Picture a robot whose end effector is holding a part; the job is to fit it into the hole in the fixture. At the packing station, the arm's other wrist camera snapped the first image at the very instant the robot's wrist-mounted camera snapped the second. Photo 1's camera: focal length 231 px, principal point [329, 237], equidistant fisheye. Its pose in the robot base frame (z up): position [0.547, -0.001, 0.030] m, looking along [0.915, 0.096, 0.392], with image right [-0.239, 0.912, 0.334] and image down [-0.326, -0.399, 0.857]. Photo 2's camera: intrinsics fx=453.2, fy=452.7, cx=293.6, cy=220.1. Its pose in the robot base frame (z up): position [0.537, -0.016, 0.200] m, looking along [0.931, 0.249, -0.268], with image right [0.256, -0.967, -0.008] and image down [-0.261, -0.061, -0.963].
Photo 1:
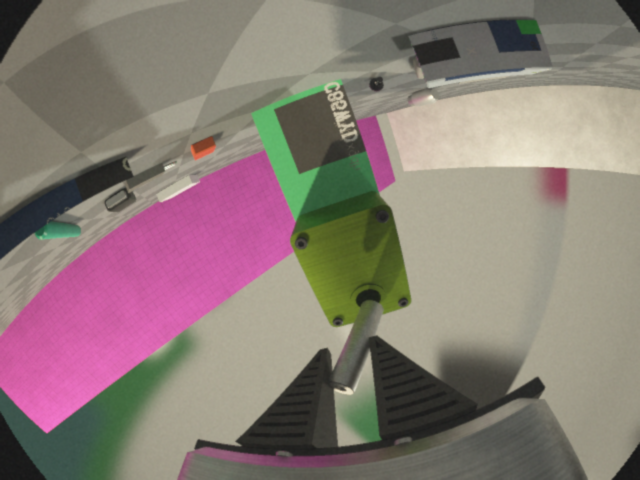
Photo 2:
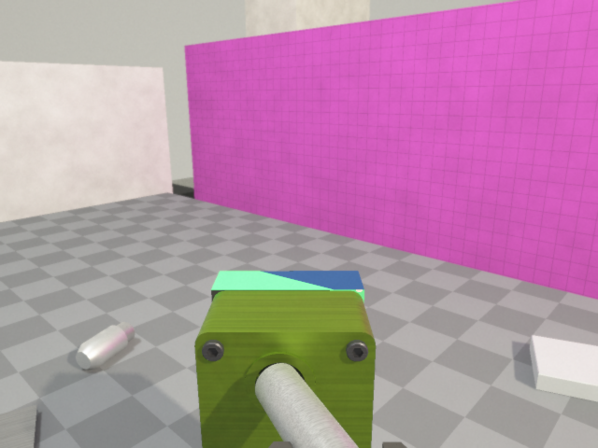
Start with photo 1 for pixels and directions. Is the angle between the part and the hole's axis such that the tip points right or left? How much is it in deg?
25° right
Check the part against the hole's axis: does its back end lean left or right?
Left
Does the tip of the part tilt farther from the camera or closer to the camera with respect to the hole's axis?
Closer
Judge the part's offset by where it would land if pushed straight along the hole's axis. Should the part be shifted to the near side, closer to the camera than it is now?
Yes
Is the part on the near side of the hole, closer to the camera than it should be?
No
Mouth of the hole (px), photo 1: [368, 299]
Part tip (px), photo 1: [372, 308]
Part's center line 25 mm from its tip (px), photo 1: [358, 344]
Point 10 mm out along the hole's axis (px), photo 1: [371, 310]
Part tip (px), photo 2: [276, 384]
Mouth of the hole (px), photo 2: [280, 384]
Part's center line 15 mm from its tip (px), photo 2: [299, 416]
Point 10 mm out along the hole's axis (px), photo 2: [278, 407]
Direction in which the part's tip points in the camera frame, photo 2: [-0.41, -0.22, 0.88]
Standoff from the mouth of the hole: 4.5 mm
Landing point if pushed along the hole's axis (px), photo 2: [277, 374]
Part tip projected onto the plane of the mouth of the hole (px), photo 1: [371, 303]
